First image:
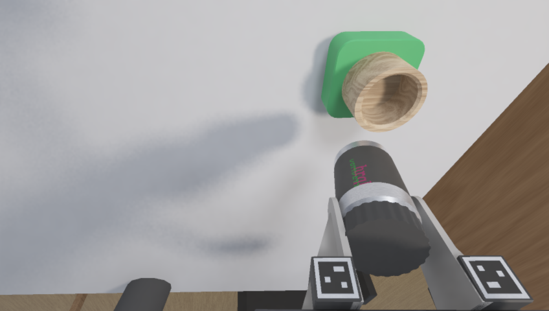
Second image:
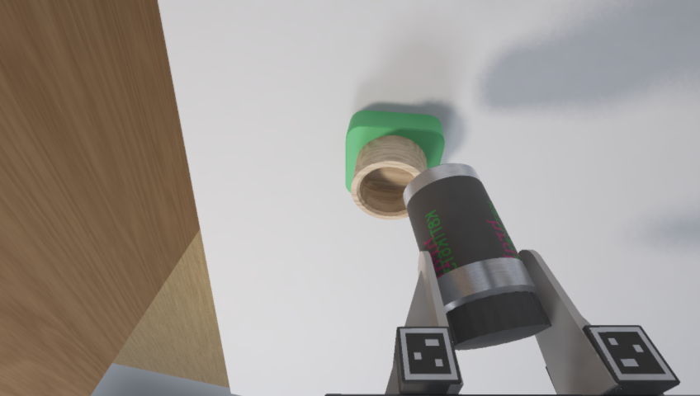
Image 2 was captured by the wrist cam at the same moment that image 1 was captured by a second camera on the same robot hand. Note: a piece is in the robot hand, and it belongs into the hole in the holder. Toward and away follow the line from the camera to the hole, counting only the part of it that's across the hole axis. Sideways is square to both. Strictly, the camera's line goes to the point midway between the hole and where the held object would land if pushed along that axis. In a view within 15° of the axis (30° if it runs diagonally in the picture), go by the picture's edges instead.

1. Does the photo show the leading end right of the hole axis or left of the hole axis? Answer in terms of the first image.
Left
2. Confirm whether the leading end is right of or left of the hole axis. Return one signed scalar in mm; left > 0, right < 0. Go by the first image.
40.0
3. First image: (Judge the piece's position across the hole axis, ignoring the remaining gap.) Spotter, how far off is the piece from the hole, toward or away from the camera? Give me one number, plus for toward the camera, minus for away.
-9.2 mm
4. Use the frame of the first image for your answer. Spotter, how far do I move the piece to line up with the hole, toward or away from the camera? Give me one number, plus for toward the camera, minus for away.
+9.2 mm
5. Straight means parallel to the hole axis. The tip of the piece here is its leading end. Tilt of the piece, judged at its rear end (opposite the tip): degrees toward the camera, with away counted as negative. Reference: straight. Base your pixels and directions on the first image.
19°
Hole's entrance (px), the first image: [390, 103]
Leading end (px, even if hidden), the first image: [361, 163]
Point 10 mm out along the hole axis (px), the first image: [396, 109]
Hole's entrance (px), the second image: [389, 193]
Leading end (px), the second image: [438, 185]
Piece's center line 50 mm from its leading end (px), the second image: [473, 273]
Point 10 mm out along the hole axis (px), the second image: [388, 202]
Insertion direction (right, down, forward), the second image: [0.13, -0.67, 0.73]
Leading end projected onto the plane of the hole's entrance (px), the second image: [434, 155]
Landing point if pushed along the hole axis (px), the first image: [348, 140]
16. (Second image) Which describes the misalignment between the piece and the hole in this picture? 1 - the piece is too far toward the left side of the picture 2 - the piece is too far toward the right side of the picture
2
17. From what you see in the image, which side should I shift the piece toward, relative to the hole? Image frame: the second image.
The left
